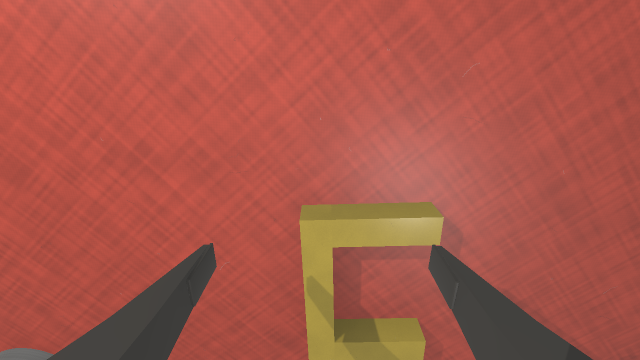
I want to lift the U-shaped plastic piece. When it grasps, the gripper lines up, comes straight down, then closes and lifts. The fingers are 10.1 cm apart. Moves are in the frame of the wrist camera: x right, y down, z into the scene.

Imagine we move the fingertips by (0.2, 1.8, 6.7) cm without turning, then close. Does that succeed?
Yes

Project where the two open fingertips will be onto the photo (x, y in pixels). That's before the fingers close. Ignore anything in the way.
(253, 254) and (396, 255)
